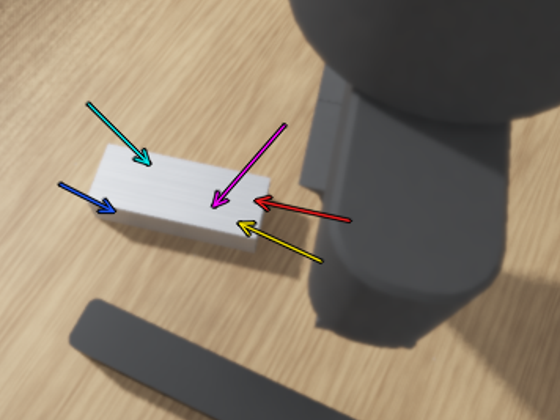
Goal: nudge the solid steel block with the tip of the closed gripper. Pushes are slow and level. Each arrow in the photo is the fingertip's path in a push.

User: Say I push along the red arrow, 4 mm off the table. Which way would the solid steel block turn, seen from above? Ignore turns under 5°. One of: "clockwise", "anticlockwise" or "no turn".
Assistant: no turn
